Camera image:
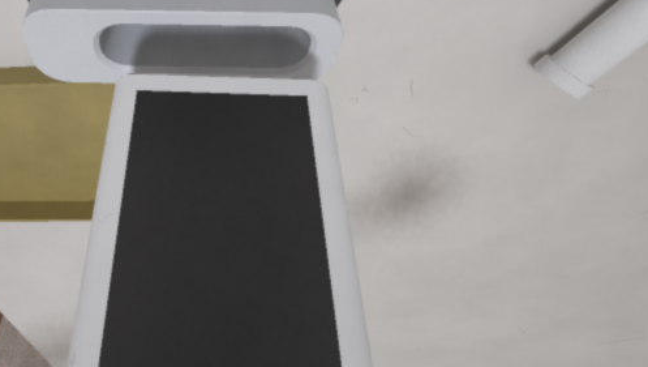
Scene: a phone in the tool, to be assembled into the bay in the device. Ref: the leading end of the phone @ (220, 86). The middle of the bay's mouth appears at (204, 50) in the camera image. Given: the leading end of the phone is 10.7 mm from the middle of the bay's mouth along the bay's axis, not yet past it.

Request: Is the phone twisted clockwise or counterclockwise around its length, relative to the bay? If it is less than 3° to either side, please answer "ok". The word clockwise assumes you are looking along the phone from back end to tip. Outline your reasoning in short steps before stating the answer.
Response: Across its tip, its midline runs from (123, 83) to (319, 89)
Matched to the bay, that would run from (122, 81) to (318, 91)
So it's rolled about 2° counterclockwise
Answer: ok
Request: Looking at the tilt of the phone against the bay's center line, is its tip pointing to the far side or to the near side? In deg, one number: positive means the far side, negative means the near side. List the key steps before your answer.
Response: If it were straight, the phone would be seen about 55° from end-on
It's seen about 58° from end-on
Its back end leans 58 - 55 = 3° to the far side, so its tip points to the near side
Answer: -3
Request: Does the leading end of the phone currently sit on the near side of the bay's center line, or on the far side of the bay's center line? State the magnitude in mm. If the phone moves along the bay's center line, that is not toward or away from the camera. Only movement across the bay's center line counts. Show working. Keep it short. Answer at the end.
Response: Tip at (220, 86), bay at (204, 50)
Gap along the axis ≈ 10.7 mm
Pushed straight in, it lands at (218, 48)
Its miss has a component of 1.6 px to the near side
Scale that way ≈ 2.76 px/mm
Offset = 1.6 / 2.76 = 0.6 mm
Answer: 0.6 mm to the near side
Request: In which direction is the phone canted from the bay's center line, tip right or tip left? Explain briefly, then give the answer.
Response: Tip at (220, 86)
30 mm back along its center line: (219, 230)
If it were straight, that would be at (227, 227)
The difference has a component of 8.4 px left
At about 5.71 px/mm, that's 8.4 / 5.71 = 1.5 mm
Its back end leans asin(1.5 / 30) = 3° that way, so its tip points right
Answer: right
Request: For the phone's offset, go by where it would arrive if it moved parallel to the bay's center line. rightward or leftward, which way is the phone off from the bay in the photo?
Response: rightward
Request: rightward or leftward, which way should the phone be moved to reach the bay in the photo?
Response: leftward
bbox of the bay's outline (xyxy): [98, 27, 311, 71]
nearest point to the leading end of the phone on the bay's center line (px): (205, 88)
